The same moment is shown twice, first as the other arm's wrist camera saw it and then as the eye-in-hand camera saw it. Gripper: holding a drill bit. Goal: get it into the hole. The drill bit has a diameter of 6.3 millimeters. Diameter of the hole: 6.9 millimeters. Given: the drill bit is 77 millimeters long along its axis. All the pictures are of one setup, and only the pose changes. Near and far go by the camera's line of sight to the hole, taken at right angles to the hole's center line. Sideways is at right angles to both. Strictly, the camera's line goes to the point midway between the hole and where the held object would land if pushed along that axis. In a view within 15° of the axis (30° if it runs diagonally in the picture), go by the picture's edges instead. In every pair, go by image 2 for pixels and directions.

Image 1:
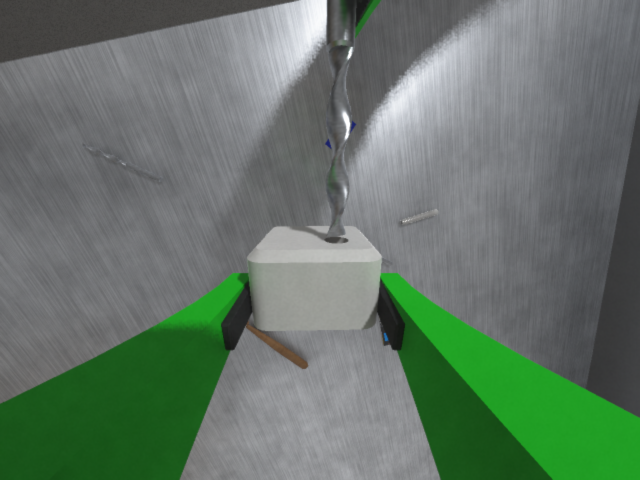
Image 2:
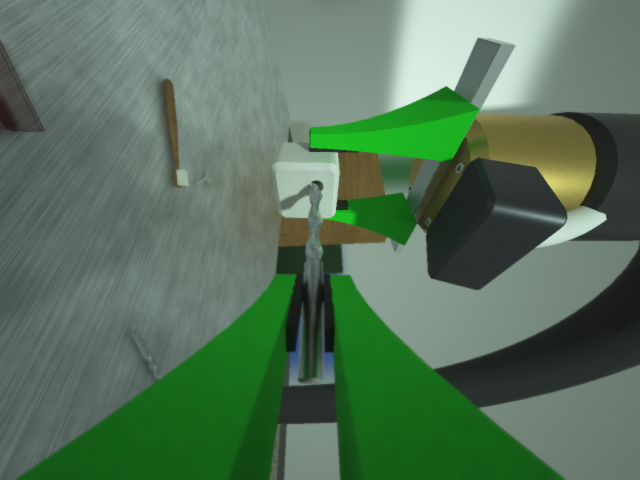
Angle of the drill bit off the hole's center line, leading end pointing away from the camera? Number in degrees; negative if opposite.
0

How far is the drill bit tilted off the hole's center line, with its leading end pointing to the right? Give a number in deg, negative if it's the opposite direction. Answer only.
0
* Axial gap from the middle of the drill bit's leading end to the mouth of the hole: 1.5 mm

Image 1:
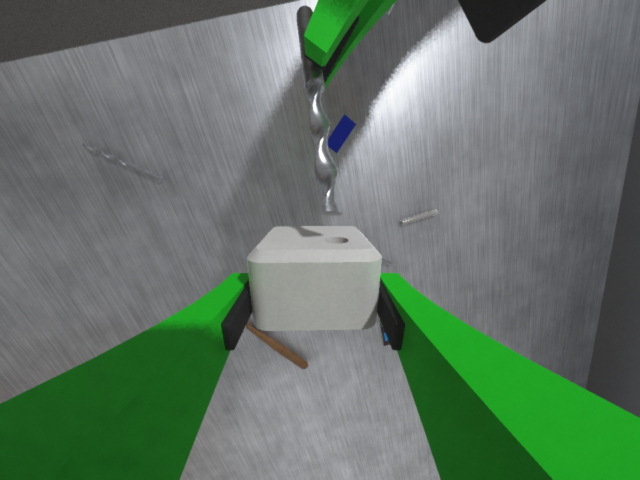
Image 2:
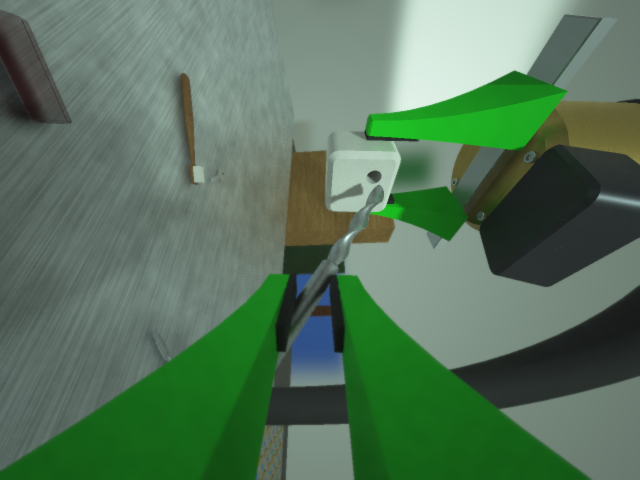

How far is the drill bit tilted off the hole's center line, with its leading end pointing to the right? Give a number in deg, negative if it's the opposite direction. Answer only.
31
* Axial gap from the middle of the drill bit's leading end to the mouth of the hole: 7.8 mm

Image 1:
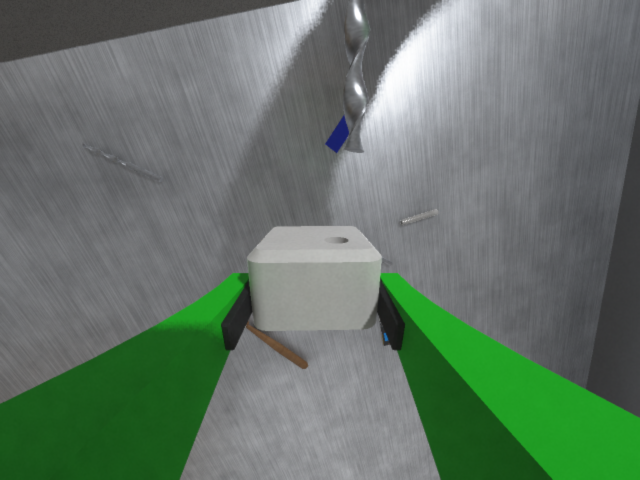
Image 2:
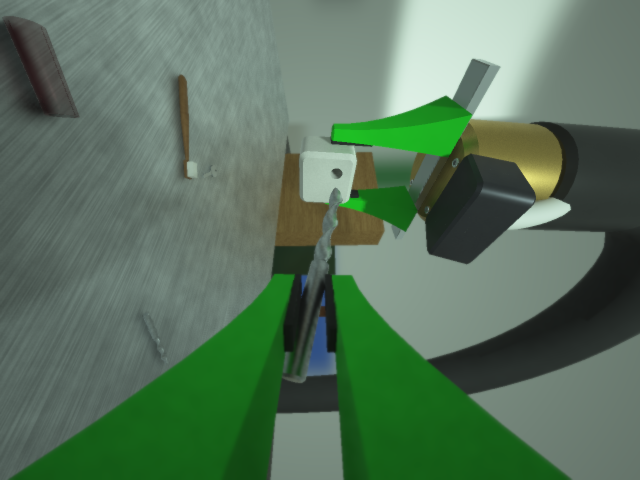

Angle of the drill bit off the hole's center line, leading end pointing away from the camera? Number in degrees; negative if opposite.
3

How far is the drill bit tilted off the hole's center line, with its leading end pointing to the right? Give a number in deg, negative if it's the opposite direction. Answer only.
11
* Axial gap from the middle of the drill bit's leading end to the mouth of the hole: 23.5 mm

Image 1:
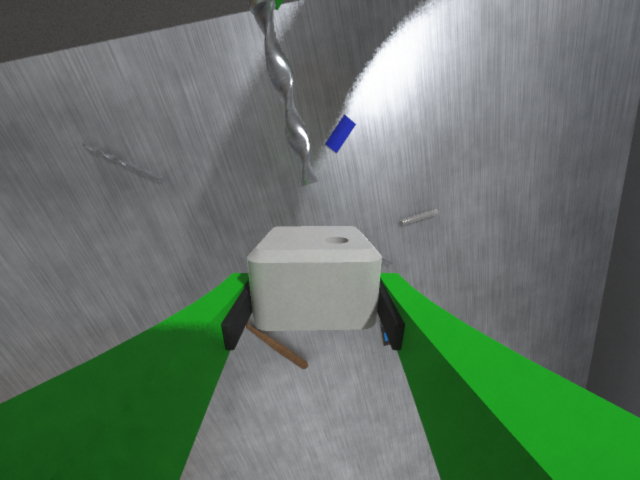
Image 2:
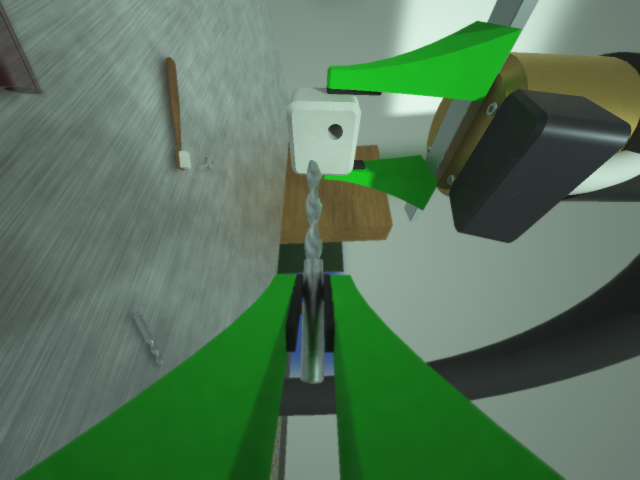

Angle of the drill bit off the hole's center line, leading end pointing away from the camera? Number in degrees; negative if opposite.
-15
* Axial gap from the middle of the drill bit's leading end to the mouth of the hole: 15.1 mm

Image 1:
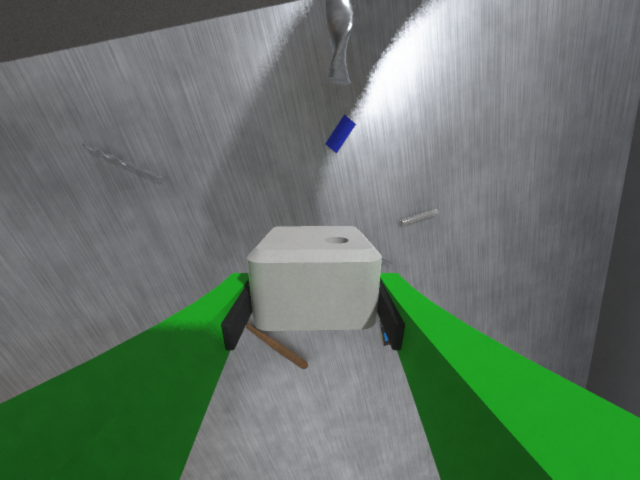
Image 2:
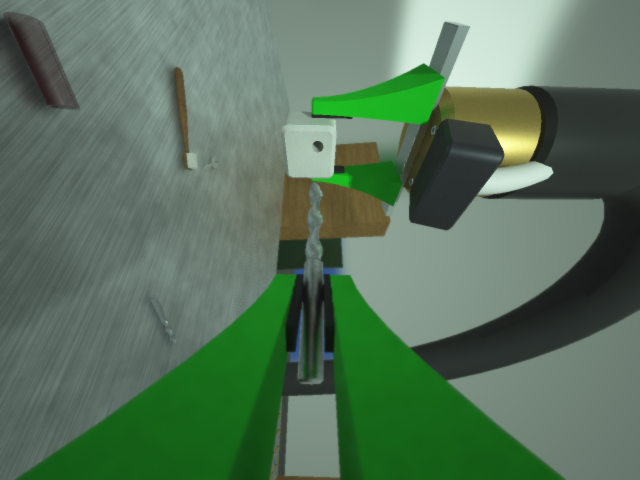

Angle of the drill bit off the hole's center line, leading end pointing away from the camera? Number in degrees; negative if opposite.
0

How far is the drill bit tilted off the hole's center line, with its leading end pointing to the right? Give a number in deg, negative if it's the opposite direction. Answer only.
0
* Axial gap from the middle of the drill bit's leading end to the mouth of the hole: 38.2 mm
